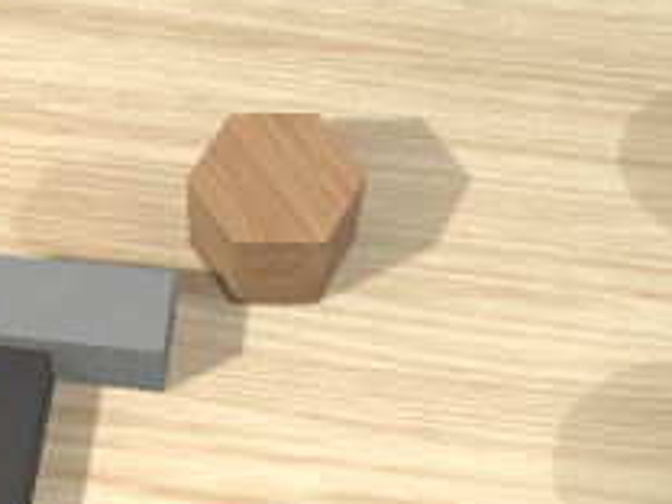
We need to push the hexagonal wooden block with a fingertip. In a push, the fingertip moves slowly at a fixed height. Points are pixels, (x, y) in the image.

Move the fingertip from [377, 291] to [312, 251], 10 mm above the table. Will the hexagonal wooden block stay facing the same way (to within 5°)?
Yes.
